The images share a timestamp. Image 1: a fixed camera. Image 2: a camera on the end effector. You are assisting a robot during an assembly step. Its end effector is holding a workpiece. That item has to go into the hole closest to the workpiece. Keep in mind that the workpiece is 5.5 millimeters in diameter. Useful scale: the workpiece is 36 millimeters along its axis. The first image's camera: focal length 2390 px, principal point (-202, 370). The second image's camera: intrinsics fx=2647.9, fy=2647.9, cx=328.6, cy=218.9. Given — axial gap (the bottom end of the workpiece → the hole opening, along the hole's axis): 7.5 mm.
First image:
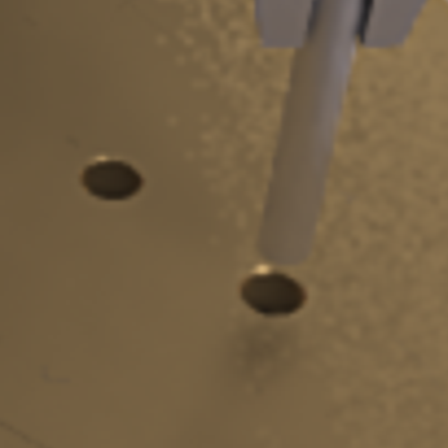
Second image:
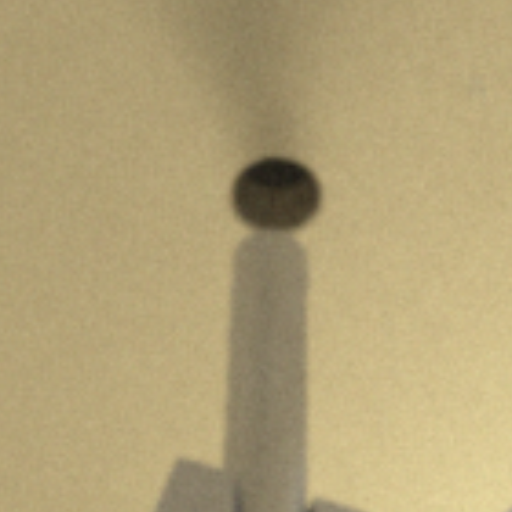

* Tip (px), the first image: (284, 246)
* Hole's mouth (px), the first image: (273, 291)
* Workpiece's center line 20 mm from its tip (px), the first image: (314, 98)
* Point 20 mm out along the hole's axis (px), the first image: (301, 150)
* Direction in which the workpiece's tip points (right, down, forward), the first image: [0.00, 0.68, 0.74]
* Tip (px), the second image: (270, 261)
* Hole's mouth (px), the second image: (276, 197)
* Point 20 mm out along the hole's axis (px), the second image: (272, 352)
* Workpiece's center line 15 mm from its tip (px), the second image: (267, 383)
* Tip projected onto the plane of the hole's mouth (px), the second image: (271, 205)
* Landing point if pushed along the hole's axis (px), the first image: (273, 297)
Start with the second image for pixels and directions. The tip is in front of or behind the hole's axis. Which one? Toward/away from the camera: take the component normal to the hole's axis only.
Behind
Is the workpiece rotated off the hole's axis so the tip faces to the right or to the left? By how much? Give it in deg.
0 degrees
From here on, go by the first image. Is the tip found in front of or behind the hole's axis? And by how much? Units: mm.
0.8 mm in front
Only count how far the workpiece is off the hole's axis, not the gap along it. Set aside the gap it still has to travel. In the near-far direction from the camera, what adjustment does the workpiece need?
Move it farther from the camera.
